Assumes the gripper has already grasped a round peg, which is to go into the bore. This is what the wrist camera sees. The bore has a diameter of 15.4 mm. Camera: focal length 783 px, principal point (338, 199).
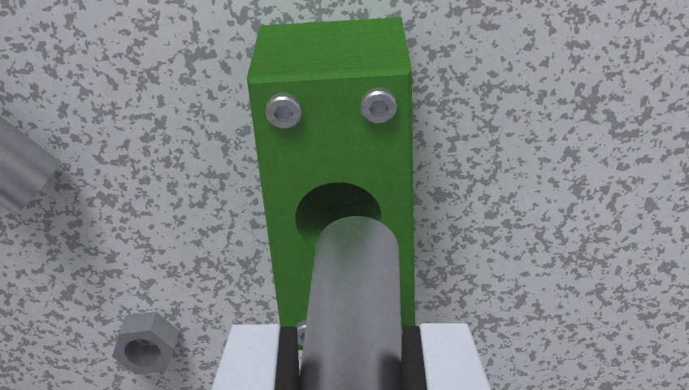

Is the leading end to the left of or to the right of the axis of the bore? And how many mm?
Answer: right, 3.1 mm
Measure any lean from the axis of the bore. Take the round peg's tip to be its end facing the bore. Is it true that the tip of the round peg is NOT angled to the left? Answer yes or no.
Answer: yes
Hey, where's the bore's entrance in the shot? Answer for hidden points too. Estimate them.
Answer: (338, 219)
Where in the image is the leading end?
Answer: (357, 250)
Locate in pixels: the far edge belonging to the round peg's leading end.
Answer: (357, 283)
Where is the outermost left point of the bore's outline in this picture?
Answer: (295, 219)
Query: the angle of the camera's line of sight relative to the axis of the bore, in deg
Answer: 34°
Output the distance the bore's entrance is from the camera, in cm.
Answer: 13.9 cm
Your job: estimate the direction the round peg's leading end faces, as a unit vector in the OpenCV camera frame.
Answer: [0.05, -0.54, 0.84]
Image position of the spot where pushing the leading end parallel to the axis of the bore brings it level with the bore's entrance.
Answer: (356, 217)
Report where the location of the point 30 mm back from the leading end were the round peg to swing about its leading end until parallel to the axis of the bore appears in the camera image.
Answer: (361, 382)
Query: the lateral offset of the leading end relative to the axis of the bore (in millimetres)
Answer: 3.1 mm
